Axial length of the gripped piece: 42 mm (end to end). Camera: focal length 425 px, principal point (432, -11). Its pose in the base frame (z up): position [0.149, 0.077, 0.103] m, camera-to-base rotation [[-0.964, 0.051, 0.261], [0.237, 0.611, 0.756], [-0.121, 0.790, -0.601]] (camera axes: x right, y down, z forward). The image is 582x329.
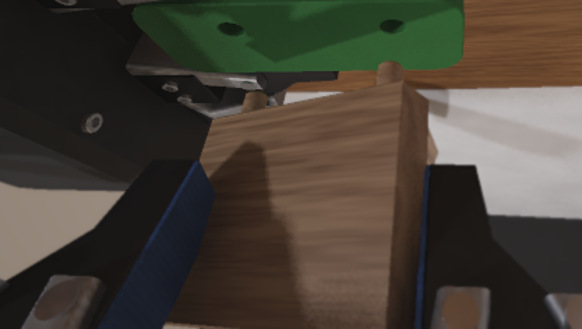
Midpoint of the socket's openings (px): (311, 28)
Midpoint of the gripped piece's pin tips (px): (319, 80)
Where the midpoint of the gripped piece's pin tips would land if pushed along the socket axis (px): (327, 36)
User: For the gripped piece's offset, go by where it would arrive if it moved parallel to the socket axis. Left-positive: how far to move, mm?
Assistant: 3.7 mm
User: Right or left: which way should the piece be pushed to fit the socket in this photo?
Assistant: It should be pushed to the left.
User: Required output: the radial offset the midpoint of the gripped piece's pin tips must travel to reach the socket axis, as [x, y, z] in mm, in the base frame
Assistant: [1.8, -4.0, 0.3]
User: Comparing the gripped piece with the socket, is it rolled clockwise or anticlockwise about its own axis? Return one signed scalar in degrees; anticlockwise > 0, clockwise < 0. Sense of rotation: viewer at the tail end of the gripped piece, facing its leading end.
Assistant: +26
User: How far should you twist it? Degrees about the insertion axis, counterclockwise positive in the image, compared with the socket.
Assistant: -26
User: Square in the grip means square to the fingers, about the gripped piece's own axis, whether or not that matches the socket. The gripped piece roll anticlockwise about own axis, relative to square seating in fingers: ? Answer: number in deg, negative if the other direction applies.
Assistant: +26
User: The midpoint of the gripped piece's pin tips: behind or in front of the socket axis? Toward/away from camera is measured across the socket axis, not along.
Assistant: Behind
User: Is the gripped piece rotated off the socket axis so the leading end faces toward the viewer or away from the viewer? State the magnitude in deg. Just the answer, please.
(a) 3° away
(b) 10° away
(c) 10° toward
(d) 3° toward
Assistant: d
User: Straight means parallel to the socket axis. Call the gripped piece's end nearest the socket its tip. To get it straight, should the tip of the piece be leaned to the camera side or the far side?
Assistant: Lean it 3° to the far side.
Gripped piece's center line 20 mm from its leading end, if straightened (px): (300, 179)
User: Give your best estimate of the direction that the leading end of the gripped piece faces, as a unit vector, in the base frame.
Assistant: [0.09, -0.05, -0.99]
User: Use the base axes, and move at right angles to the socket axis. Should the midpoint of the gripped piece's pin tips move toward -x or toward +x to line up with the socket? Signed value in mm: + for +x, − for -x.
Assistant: +1.8
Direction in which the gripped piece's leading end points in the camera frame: [0.02, -0.81, 0.58]
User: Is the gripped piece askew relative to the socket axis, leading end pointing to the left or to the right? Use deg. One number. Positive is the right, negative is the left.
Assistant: 0
